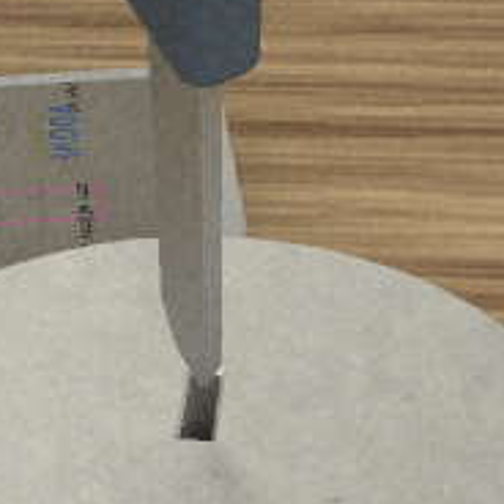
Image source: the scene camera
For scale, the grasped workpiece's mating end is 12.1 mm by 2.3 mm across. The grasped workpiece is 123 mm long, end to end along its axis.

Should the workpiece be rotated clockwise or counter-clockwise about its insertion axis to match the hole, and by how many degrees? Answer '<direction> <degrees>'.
clockwise 32.3

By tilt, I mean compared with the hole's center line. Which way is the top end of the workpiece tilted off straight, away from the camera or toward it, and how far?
Toward the camera, 19.4 degrees

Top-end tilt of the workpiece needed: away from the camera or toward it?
The top end needs tilting 19.4° away from the camera.

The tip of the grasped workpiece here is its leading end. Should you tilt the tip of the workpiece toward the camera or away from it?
toward

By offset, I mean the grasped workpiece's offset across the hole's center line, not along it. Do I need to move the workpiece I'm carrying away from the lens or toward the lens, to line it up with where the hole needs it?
I need to move it away from the lens.

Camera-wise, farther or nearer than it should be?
Nearer

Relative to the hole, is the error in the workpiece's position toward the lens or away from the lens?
Toward the lens

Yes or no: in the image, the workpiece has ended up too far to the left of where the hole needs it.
Yes
